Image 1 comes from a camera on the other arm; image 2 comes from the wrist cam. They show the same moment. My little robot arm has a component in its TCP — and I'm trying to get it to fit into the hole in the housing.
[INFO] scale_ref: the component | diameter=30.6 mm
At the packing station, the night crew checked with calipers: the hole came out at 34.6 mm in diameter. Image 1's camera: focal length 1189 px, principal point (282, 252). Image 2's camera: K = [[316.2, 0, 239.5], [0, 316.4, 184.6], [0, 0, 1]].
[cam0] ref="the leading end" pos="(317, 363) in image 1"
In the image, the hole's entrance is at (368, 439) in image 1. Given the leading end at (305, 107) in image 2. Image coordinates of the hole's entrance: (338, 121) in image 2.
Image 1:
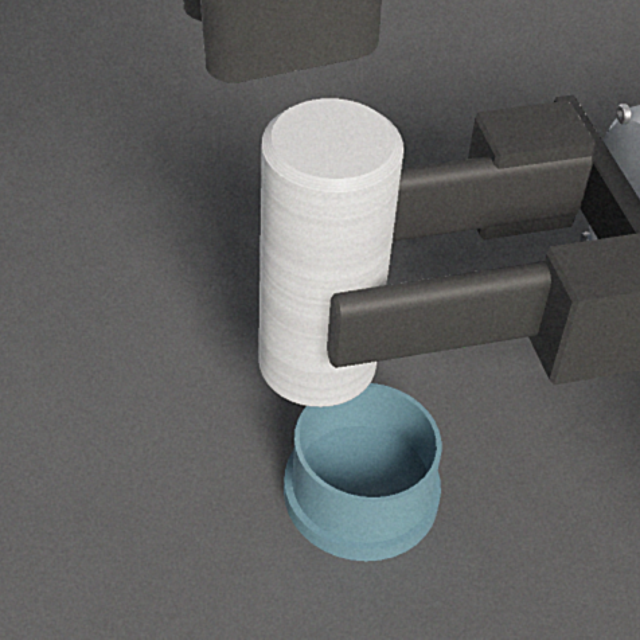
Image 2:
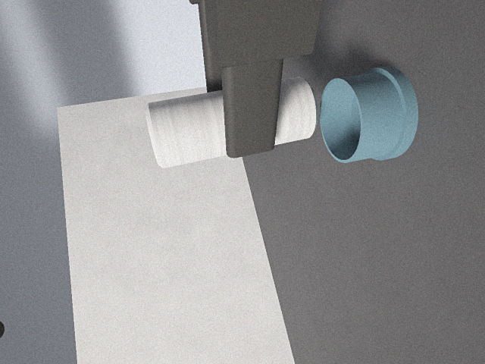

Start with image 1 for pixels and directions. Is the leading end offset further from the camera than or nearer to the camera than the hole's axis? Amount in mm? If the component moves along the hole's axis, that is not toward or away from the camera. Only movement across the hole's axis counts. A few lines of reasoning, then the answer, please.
Image 1: leading end at (317, 363), hole at (368, 439)
Image 2: leading end at (305, 107), hole at (338, 121)
Let g be the gap along the axis, d the offset away from image 1's camera, and s the offset to the right in image 1
s ≈ -15.0 mm
In image 1 it looks 17.5 mm out along the axis: 0.61 g + 0.79 d + 0.03 s = 17.5
In image 2 it looks 14.7 mm out along the axis: 0.88 g + 0.22 d - 0.42 s = 14.7
Solving: g = 4.8 mm, d = 19.0 mm
=> 19.0 mm further
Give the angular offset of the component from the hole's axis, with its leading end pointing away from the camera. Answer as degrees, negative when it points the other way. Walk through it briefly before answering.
Leading end at (317, 363)
50 mm back along its center line: (326, 227)
If it were straight, that would be at (328, 223)
The difference has a component of 4.4 px nearer to the camera
At about 2.93 px/mm, that's 4.4 / 2.93 = 1.5 mm
Its rear end leans asin(1.5 / 50) = 2° that way, so its leading end points further from the camera
=> 2
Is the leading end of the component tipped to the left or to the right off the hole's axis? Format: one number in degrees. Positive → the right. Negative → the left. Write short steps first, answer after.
Leading end at (317, 363)
50 mm back along its center line: (326, 227)
If it were straight, that would be at (328, 223)
The difference has a component of 1.0 px to the left
At about 4.32 px/mm, that's 1.0 / 4.32 = 0.2 mm
Its rear end leans asin(0.2 / 50) = 0° that way
=> 0
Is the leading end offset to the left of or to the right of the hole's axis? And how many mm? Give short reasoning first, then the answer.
Leading end at (317, 363), hole at (368, 439)
Gap along the axis ≈ 4.8 mm
Pushed straight in, it lands at (316, 375)
Its miss has a component of 58.3 px to the left
Scale that way ≈ 3.88 px/mm
Offset = 58.3 / 3.88 = 15.0 mm
=> 15.0 mm left
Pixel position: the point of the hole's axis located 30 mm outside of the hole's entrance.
(378, 361)
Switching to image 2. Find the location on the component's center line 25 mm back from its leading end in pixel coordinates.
(258, 116)
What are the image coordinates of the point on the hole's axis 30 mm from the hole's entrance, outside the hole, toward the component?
(274, 132)
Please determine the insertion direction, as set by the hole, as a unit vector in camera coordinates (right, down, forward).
[0.97, -0.19, 0.17]
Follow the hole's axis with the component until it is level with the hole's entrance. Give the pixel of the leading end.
(314, 106)
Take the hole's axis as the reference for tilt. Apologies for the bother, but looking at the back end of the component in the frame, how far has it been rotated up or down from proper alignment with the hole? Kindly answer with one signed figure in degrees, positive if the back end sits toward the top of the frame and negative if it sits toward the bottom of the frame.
-2°
